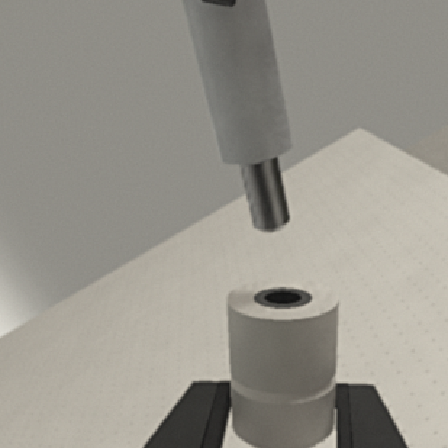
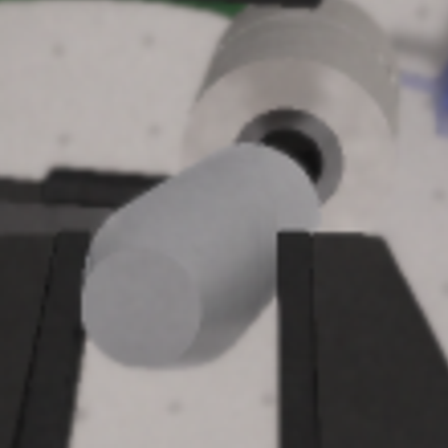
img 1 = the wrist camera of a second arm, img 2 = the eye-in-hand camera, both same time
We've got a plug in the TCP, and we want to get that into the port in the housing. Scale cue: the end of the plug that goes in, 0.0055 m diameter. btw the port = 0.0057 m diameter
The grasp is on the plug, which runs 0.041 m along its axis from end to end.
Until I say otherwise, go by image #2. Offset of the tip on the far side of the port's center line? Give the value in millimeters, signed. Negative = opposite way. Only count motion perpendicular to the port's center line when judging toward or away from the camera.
-1.4
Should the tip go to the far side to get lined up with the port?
yes
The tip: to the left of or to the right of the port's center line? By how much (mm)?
left, 0.4 mm
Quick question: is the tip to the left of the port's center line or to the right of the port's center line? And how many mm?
left, 0.4 mm
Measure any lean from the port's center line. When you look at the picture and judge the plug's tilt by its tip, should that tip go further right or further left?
The tip should go further left.
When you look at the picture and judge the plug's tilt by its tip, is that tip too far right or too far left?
The tip is too far right.
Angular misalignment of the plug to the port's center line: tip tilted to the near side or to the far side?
far side
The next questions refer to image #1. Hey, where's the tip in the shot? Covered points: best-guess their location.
x=272, y=227
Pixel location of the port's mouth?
x=282, y=297
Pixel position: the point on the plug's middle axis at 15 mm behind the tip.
x=250, y=122
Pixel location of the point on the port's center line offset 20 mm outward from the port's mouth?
x=282, y=163
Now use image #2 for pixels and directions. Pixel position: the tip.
x=275, y=193
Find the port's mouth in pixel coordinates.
x=287, y=162
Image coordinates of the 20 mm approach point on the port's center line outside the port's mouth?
x=266, y=256
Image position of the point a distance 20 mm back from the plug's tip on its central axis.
x=221, y=239
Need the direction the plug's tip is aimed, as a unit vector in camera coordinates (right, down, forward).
[0.19, -0.15, 0.97]
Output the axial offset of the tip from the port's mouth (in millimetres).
10.9 mm
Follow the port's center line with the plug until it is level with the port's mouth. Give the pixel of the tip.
x=286, y=145
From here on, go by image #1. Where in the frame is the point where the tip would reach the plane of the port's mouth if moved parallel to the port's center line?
x=273, y=298
